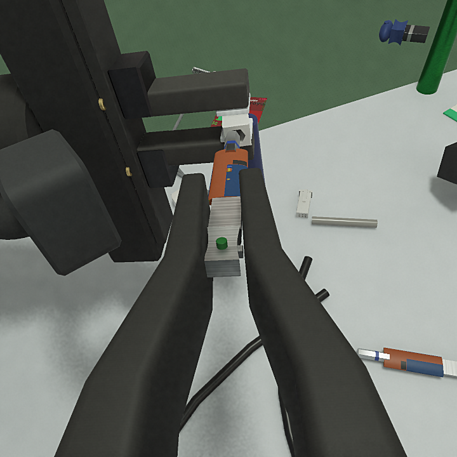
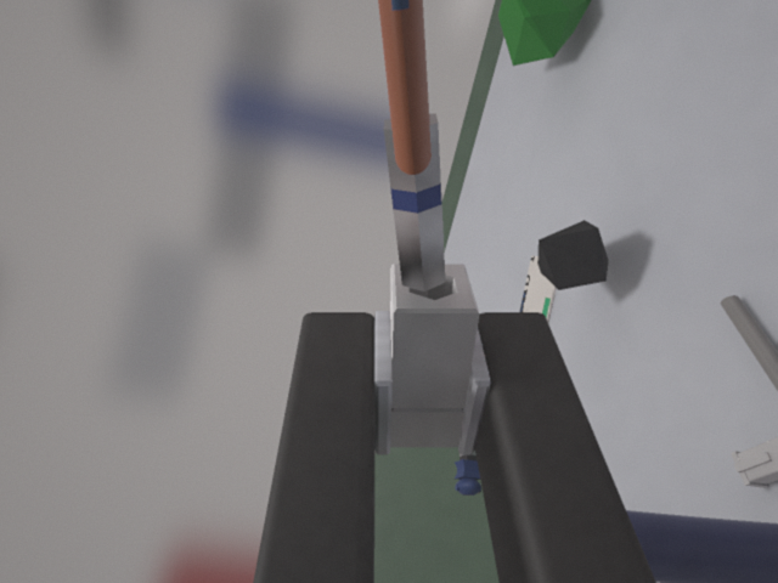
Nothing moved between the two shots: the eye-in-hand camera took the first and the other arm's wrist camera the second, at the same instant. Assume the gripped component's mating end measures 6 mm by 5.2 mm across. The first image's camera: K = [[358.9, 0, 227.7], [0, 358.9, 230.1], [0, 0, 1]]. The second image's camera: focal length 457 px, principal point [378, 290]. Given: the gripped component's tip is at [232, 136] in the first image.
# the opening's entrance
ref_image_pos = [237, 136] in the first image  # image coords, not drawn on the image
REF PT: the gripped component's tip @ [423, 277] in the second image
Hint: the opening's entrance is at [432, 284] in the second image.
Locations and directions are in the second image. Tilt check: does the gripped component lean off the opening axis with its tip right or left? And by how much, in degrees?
Right, 7 degrees
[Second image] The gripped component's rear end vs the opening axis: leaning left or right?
Left
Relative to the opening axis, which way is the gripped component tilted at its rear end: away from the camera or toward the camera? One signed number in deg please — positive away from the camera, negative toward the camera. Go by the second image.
-3
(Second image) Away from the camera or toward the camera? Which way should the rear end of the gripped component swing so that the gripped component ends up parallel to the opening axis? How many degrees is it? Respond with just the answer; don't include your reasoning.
Away, 3 degrees
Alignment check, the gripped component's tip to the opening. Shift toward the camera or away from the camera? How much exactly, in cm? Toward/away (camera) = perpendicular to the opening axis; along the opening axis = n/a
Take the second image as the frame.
Away, 0.19 cm
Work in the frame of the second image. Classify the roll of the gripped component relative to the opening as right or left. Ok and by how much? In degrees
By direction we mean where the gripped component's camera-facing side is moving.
Left, 2 degrees
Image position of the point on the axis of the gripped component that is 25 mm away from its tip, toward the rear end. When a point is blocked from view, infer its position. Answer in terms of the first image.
[230, 164]
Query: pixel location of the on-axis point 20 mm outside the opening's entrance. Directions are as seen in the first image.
[239, 163]
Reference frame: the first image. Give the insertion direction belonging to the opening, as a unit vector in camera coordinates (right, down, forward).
[-0.02, -0.69, 0.72]
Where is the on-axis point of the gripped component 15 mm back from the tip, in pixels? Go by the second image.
[413, 159]
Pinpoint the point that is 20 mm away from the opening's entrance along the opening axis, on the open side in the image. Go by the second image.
[444, 124]
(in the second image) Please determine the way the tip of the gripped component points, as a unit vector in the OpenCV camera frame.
[0.12, 0.80, 0.59]
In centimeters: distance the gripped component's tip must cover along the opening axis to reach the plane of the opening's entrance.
0.22 cm
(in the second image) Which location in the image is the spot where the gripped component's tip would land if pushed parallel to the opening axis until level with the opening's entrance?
[422, 292]
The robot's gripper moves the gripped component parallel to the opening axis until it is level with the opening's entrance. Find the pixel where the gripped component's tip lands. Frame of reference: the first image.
[232, 134]
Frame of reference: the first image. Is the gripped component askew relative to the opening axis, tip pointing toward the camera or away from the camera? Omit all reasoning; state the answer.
Away
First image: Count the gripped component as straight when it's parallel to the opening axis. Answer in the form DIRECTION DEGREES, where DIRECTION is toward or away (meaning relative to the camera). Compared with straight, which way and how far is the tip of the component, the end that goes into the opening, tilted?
away 7
